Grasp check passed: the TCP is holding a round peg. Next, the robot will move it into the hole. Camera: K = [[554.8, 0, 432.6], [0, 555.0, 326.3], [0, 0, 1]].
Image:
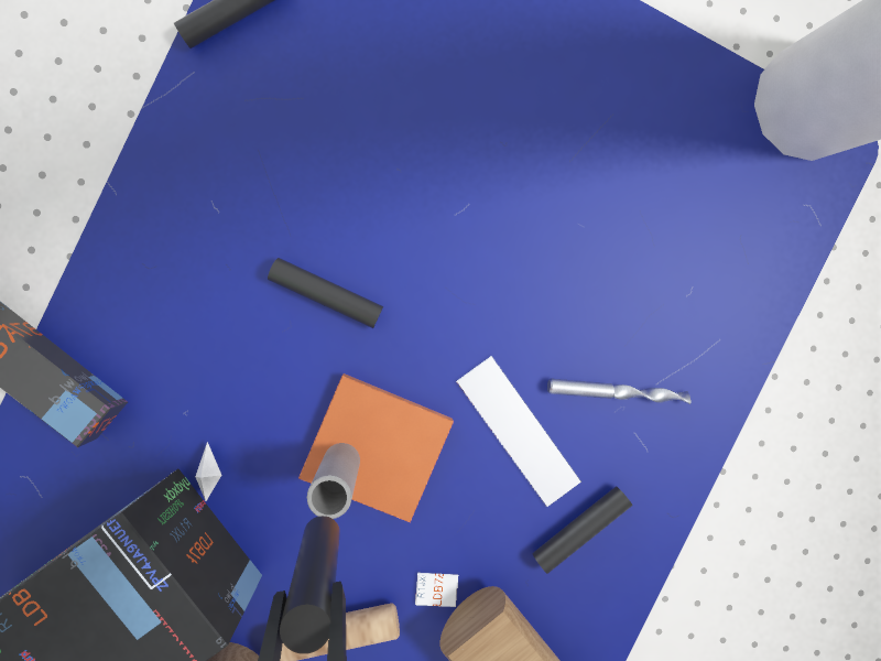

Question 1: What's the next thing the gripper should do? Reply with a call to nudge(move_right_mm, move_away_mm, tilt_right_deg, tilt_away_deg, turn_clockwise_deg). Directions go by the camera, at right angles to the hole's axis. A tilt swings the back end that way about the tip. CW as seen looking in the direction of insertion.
nudge(-1.5, 0.7, -3, 2, 0)
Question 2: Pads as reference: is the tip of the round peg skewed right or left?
left
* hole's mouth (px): [329, 497]
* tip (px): [321, 533]
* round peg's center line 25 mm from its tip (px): [315, 572]
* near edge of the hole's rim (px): [334, 481]
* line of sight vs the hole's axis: 21°
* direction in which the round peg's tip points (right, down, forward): [-0.13, -0.04, 0.99]
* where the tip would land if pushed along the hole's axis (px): [333, 497]
